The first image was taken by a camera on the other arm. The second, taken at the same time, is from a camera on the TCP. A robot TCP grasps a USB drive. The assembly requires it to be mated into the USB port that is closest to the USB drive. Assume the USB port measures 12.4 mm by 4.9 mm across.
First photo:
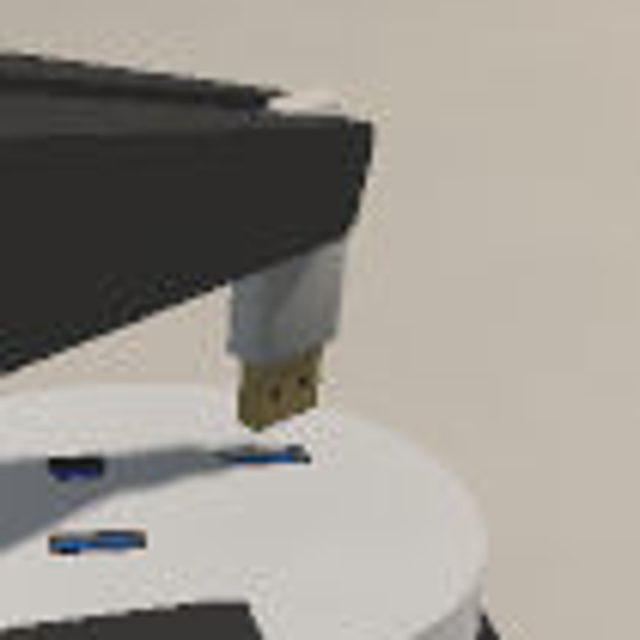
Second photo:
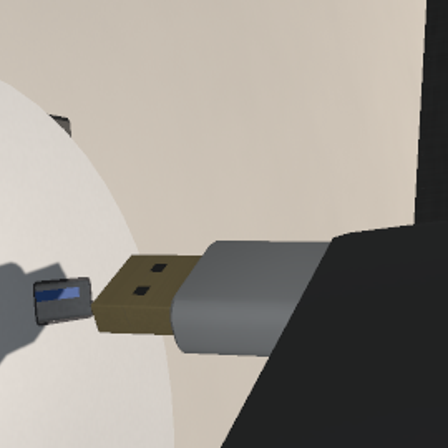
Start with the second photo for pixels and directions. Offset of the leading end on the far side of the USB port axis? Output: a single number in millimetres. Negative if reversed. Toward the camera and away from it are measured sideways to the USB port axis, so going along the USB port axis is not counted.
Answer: +1.6
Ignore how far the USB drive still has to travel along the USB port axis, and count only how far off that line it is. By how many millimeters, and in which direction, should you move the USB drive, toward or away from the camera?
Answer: 1.6 mm toward the camera
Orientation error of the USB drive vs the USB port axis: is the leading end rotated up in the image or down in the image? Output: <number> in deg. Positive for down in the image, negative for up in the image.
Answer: -8
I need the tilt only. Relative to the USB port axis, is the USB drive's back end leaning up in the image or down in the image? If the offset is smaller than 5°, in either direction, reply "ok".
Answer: down
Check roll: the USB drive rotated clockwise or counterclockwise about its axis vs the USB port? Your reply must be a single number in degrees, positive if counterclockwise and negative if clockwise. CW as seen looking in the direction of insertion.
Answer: +31
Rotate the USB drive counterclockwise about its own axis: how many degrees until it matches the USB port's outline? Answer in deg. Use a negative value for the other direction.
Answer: -31
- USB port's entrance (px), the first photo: (264, 456)
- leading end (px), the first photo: (276, 414)
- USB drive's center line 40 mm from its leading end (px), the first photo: (299, 161)
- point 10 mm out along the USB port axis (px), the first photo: (266, 394)
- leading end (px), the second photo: (114, 292)
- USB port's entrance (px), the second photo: (64, 300)
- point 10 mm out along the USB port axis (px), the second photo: (132, 291)
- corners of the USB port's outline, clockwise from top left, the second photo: (34, 284), (88, 279), (91, 314), (37, 323)
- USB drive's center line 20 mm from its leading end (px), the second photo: (256, 295)
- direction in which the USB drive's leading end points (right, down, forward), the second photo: [-0.97, 0.01, 0.24]
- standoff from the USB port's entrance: 6.6 mm
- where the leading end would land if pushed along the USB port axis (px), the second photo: (71, 297)
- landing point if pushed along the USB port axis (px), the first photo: (274, 455)
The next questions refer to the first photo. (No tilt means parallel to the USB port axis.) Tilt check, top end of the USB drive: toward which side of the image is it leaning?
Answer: Right
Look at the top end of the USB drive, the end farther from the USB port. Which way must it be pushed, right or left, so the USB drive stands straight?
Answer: Left
